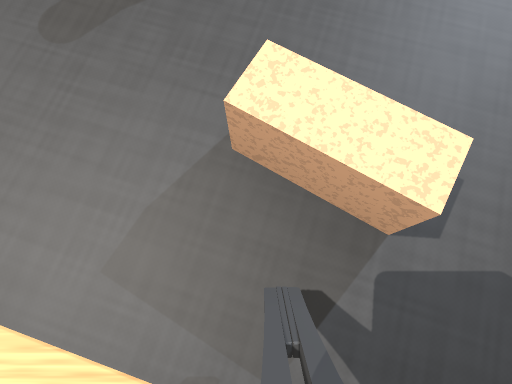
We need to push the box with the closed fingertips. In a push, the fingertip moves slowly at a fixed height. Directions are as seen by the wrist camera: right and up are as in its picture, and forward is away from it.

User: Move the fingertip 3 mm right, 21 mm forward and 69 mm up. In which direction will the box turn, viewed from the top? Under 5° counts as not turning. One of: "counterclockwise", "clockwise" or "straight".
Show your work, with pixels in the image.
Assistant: The push goes from (281, 291) to (284, 129).
In the image, it goes mostly up.
The center of mass is at (332, 144).
The push's line passes left of the center of mass.
Pushing up, left of the center of mass, turns it clockwise.
Answer: clockwise

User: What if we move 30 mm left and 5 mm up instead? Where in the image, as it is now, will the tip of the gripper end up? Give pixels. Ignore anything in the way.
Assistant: (206, 279)

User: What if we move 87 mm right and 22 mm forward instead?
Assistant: (460, 276)
